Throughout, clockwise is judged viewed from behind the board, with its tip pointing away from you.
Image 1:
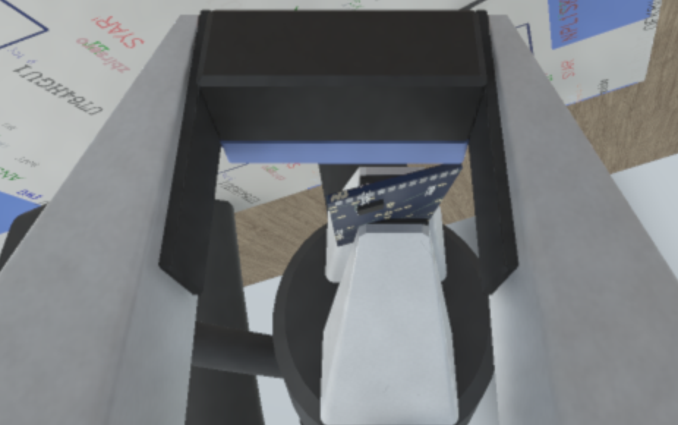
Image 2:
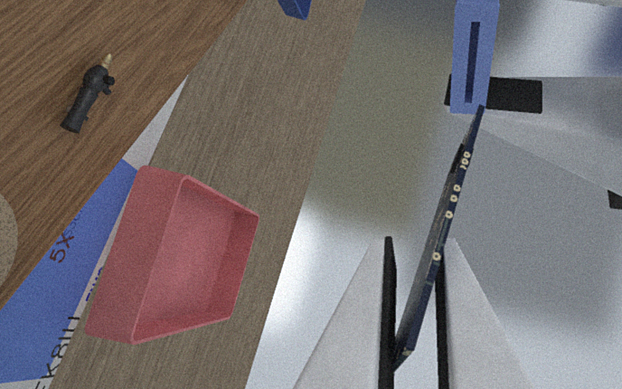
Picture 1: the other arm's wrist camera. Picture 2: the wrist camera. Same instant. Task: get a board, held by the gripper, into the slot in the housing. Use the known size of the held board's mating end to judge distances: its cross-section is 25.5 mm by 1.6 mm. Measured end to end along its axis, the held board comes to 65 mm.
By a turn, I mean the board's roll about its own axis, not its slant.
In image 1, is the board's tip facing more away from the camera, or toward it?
toward
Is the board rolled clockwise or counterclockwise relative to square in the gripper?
clockwise
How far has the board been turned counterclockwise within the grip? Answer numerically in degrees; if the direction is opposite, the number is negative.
-14.9
